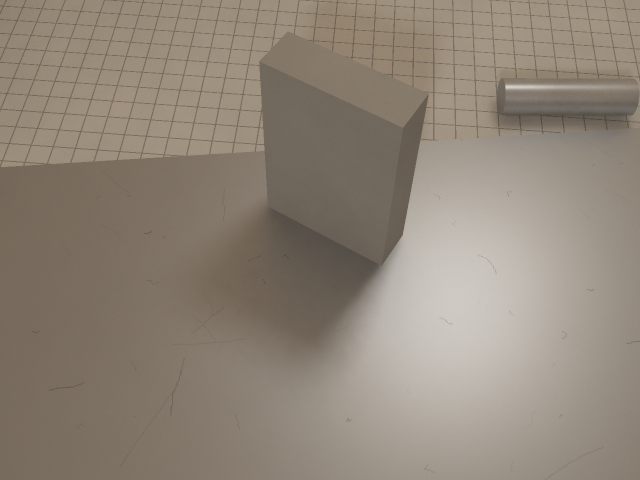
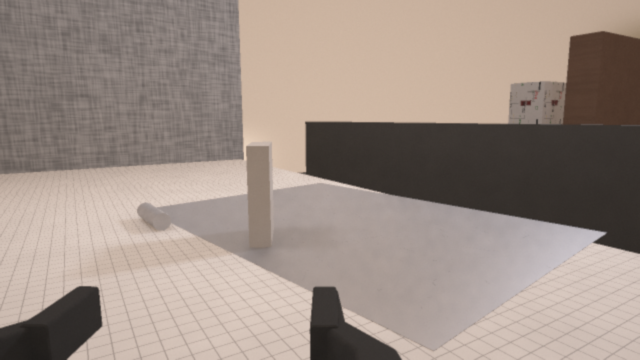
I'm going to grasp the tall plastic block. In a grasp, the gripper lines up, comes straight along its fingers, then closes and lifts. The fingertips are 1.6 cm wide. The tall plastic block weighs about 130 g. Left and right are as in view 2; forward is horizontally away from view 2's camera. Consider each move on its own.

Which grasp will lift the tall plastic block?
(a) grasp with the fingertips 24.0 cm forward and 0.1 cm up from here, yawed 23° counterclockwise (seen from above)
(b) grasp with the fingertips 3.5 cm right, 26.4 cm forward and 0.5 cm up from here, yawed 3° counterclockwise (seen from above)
(a)
